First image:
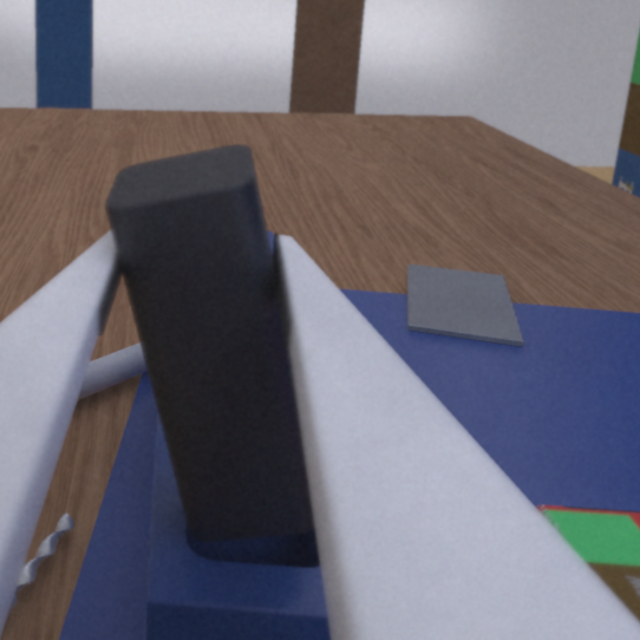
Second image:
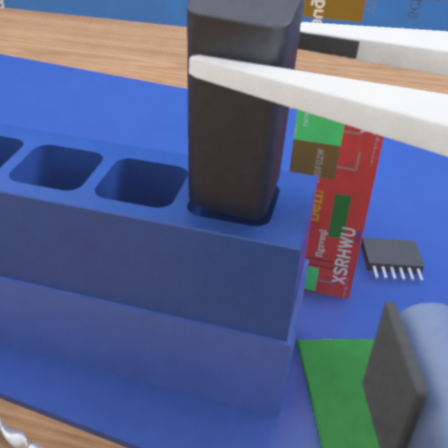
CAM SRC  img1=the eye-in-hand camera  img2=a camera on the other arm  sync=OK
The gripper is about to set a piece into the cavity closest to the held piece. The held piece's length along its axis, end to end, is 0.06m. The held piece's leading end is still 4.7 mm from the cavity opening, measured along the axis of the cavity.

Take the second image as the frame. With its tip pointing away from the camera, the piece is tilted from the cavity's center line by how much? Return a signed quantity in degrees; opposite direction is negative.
14
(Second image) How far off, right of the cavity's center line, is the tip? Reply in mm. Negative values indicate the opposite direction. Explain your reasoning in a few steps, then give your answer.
Tip at (234, 185), cavity at (234, 198)
Gap along the axis ≈ 4.7 mm
Pushed straight in, it lands at (233, 198)
Its miss has a component of 0.5 px left
Scale that way ≈ 3.46 px/mm
Offset = 0.5 / 3.46 = 0.1 mm
So: -0.1
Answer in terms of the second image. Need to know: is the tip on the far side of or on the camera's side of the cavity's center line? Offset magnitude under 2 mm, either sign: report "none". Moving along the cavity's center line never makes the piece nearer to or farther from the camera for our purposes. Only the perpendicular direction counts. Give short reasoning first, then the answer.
The second image: tip at (234, 185), cavity at (234, 198)
The first image: tip at (252, 493), cavity at (254, 516)
Let g be the gap along the axis, d the offset away from the second image's camera, and s the offset to the right in the second image
s ≈ -0.1 mm
In the second image it looks 3.7 mm out along the axis: 0.84 g + 0.55 d = 3.7
In the first image it looks -0.5 mm across the axis (right is positive): 0.95 d + 0.3 s = -0.5
Solving: g = 4.7 mm, d = -0.5 mm
So: none
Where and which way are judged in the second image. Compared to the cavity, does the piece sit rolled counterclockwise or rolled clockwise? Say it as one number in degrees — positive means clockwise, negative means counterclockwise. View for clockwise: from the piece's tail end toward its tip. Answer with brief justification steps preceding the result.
Across its tip, its midline runs from (197, 175) to (273, 194)
Matched to the cavity, that would run from (196, 177) to (273, 193)
So it's rolled about 3° clockwise
So: 3
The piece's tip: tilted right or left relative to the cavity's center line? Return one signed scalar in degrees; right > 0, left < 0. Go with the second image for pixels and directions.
0
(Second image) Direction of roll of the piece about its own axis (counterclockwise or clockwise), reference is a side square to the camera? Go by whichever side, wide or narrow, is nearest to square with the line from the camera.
Clockwise
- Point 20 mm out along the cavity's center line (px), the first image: (260, 416)
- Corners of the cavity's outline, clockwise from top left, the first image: (185, 471), (313, 479), (335, 570), (186, 558)
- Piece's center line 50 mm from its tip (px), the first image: (193, 234)
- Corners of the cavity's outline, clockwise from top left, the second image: (204, 170), (282, 183), (267, 229), (182, 213)
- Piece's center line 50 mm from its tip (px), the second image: (245, 34)
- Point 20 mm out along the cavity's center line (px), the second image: (238, 136)
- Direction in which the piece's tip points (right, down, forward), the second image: [0.02, 0.67, 0.74]
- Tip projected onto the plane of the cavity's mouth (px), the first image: (251, 516)
